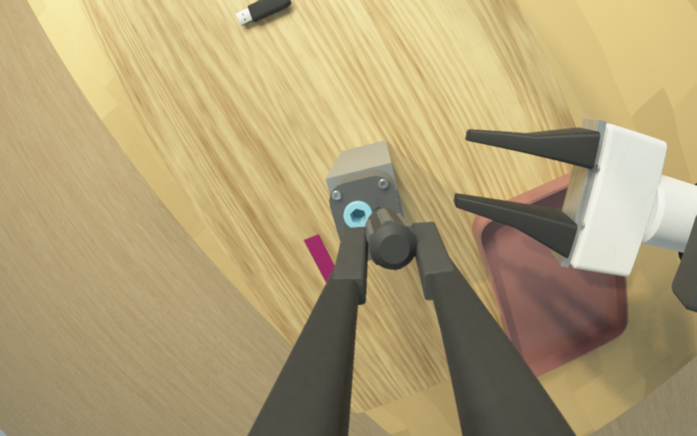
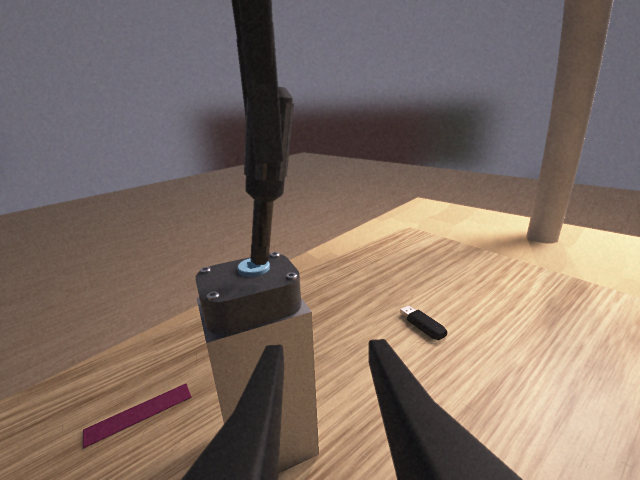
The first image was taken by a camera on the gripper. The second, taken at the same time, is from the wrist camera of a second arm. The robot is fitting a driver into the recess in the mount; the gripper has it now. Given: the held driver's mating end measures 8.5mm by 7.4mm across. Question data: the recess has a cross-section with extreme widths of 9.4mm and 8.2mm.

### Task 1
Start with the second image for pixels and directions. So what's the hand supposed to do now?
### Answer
Tilt the driver's rear end 9° left and 4° away from the camera, pivoting on its tip. Turn it 9° counterclockwise, as seen from its rear end. Shift the driver 3.1 mm left and 11.4 mm away from the camera. Then guide it straight in.
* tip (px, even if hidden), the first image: (379, 214)
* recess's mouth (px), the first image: (358, 216)
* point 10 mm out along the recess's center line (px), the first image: (357, 222)
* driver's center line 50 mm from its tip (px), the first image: (387, 233)
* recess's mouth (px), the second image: (253, 264)
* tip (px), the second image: (259, 261)
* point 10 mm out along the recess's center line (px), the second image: (251, 246)
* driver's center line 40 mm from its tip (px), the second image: (265, 178)
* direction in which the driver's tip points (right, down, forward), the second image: [-0.13, 0.89, 0.43]
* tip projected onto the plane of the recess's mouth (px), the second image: (261, 274)
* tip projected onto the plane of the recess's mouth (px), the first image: (378, 210)
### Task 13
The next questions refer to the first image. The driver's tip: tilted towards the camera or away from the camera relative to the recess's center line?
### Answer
away
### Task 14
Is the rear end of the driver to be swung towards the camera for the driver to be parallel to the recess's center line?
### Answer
no
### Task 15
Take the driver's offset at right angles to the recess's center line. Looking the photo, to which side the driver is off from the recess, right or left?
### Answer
Right
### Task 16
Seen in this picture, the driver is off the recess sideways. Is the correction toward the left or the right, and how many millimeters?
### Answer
Toward the left, 11.1 mm
